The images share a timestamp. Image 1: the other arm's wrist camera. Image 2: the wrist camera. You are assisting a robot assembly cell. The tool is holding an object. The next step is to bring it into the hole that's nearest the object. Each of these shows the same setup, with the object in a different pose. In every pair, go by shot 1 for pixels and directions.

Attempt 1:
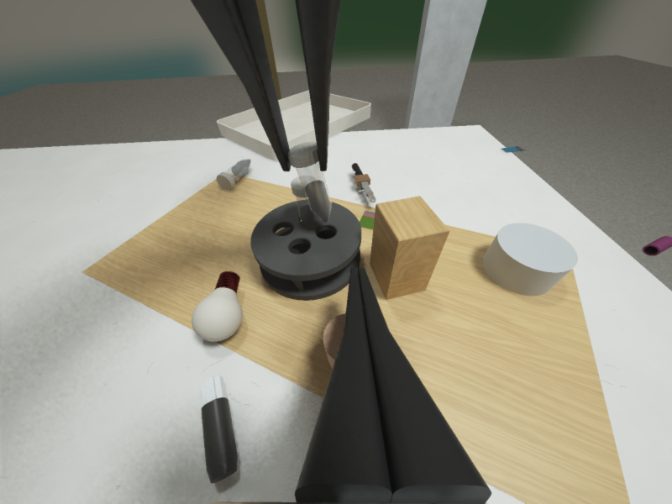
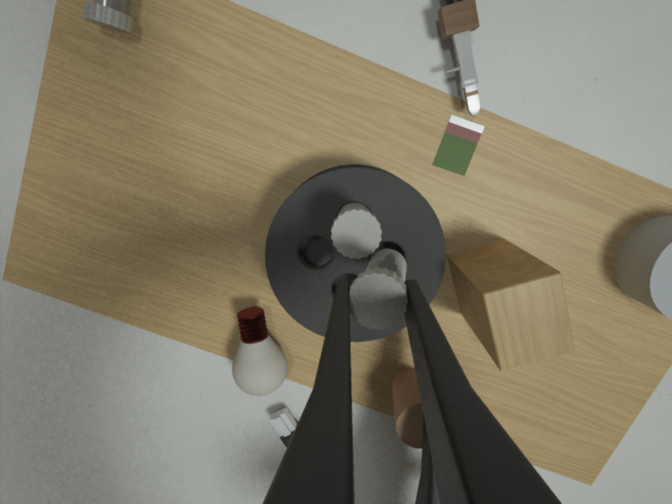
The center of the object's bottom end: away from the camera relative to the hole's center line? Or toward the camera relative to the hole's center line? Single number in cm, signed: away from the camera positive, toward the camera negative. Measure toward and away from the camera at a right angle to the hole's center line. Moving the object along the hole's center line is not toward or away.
+0.24
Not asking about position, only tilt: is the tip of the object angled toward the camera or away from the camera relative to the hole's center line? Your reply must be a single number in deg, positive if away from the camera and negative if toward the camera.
-2.1
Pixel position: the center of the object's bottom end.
[326, 221]
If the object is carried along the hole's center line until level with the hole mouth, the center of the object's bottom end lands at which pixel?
[326, 229]

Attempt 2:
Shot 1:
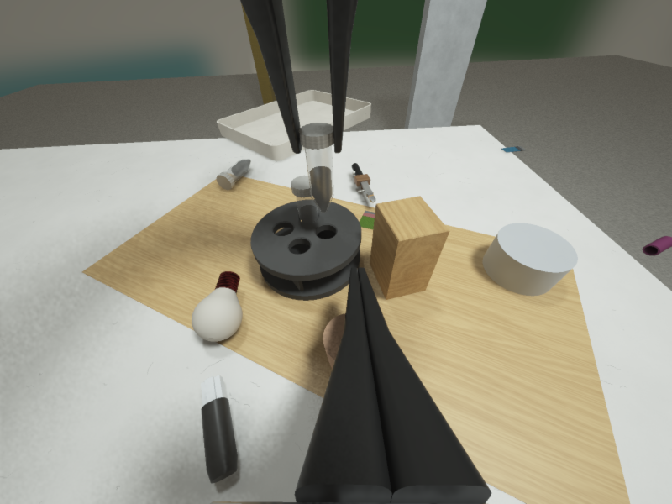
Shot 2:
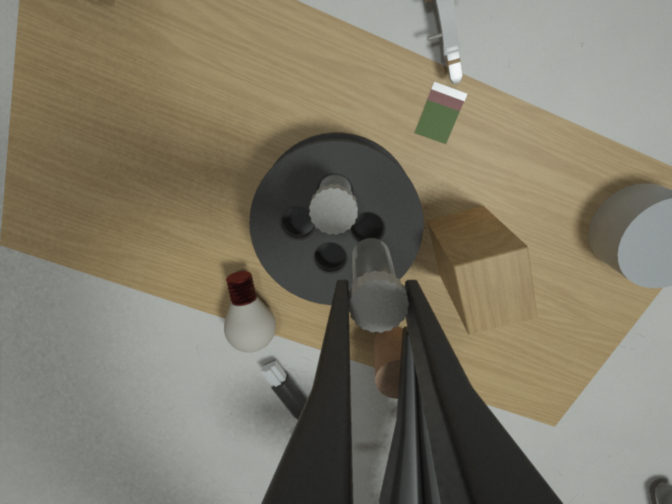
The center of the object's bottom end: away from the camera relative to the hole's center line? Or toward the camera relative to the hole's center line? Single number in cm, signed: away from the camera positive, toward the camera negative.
-0.02
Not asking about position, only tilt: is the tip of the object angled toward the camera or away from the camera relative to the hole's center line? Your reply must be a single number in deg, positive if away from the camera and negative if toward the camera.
0.0
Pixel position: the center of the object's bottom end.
[323, 211]
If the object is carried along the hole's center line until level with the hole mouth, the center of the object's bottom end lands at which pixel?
[325, 231]

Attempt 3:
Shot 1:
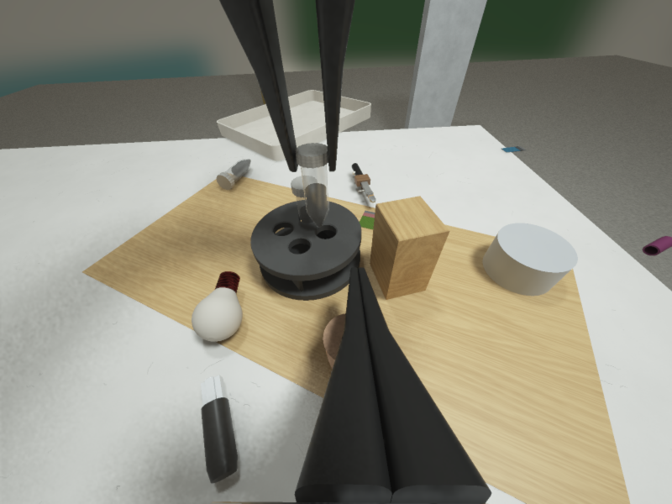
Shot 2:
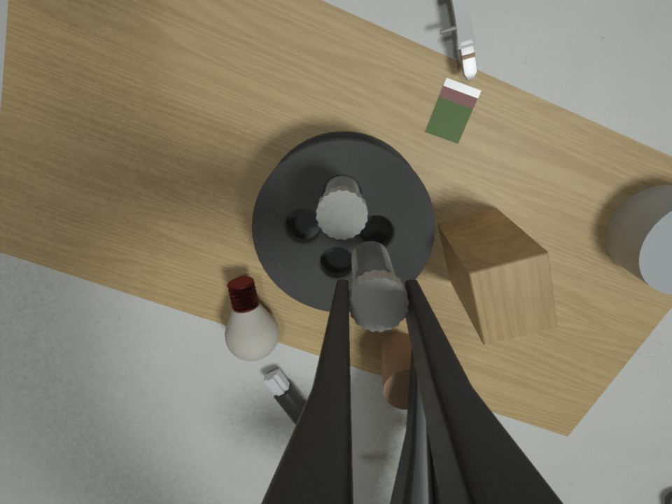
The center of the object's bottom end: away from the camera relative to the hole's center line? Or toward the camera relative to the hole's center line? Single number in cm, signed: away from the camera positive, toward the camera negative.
-0.37
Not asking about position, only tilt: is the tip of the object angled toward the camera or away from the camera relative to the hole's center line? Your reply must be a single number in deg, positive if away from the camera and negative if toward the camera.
-2.4
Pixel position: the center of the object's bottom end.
[319, 226]
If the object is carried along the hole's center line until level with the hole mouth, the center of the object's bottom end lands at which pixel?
[320, 234]

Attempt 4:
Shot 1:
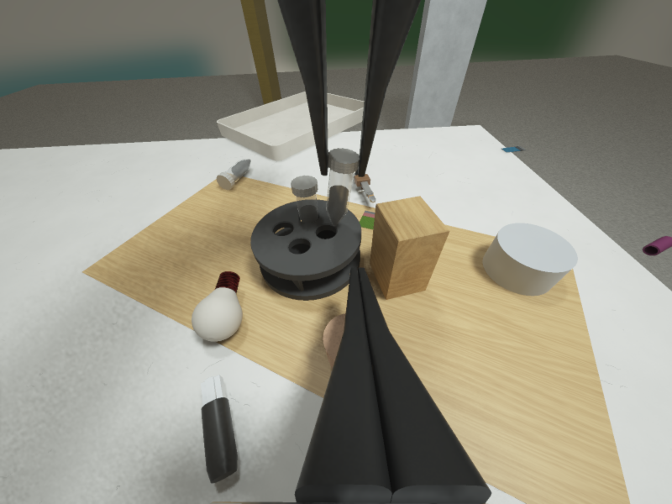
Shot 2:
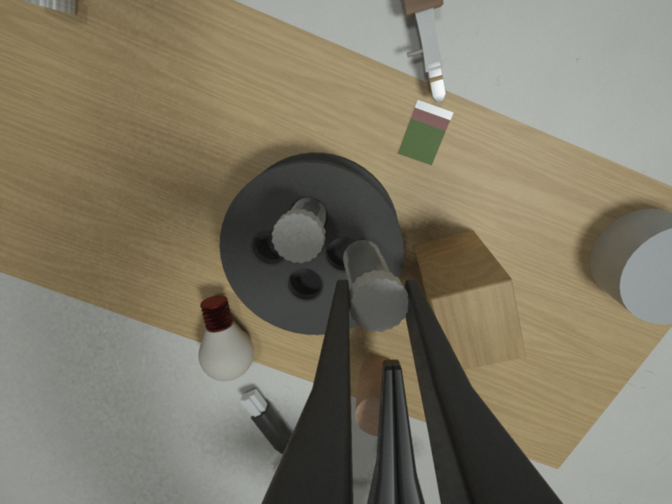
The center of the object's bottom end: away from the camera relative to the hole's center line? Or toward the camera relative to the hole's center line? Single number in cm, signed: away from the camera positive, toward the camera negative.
+0.51
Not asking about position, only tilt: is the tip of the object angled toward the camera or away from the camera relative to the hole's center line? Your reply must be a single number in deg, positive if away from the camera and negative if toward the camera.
+1.4
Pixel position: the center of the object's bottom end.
[334, 224]
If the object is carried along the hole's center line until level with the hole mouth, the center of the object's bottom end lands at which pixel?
[334, 226]

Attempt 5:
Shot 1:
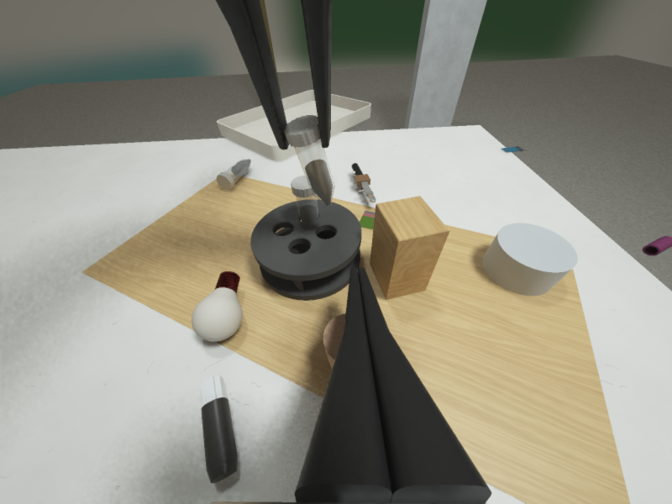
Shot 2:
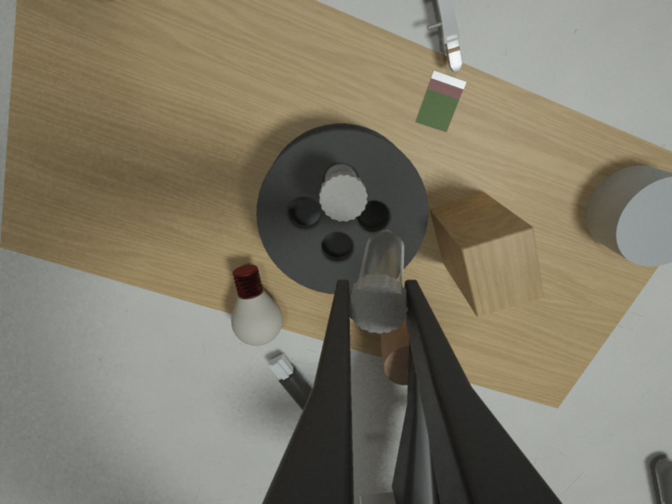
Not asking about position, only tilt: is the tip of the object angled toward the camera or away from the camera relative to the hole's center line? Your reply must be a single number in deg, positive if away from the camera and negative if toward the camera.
+5.0
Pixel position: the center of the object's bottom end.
[328, 204]
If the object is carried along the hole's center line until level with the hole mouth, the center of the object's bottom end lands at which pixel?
[330, 230]

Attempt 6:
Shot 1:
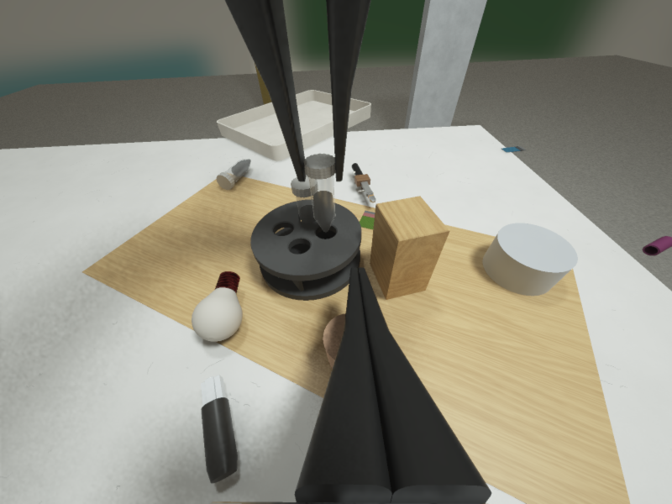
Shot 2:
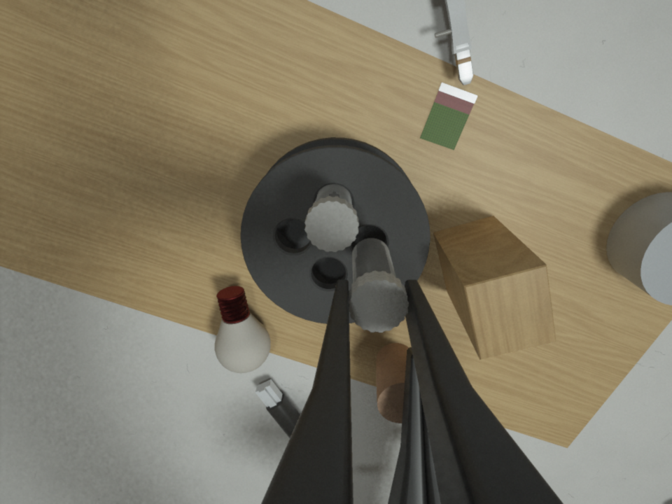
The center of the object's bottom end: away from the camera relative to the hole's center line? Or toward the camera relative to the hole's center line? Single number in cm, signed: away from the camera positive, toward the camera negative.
0.00
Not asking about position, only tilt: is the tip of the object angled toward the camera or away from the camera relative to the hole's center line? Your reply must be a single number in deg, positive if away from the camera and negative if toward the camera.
0.0
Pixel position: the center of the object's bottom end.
[325, 230]
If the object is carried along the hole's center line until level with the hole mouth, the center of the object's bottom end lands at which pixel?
[325, 231]
